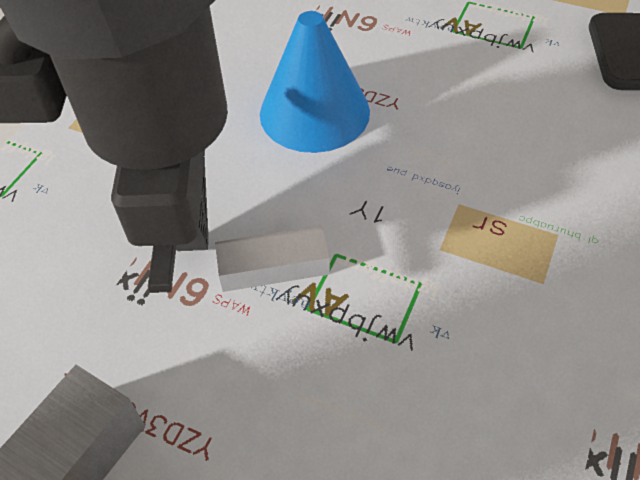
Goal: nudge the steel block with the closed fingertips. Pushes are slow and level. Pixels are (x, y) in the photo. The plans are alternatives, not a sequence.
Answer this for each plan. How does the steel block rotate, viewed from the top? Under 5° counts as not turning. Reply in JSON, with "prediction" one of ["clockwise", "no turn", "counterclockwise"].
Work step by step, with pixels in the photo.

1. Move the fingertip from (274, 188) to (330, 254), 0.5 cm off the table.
Center of mass: (272, 258)
Looking along the push, its line passes 2.6 cm left of the center of mass.
Pushing on the left turns it clockwise.
Answer: {"prediction": "clockwise"}

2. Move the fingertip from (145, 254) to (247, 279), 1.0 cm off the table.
Center of mass: (272, 258)
Looking along the push, its line passes 1.7 cm right of the center of mass.
Pushing on the right turns it counterclockwise.
Answer: {"prediction": "counterclockwise"}

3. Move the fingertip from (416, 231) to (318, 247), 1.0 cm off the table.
Center of mass: (272, 258)
The line of the push goes through the center of mass.
That leaves almost no lever to turn it.
Answer: {"prediction": "no turn"}

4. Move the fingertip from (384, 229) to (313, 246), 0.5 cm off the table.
Center of mass: (272, 258)
Looking along the push, its line passes 0.3 cm right of the center of mass.
That leaves almost no lever to turn it.
Answer: {"prediction": "no turn"}
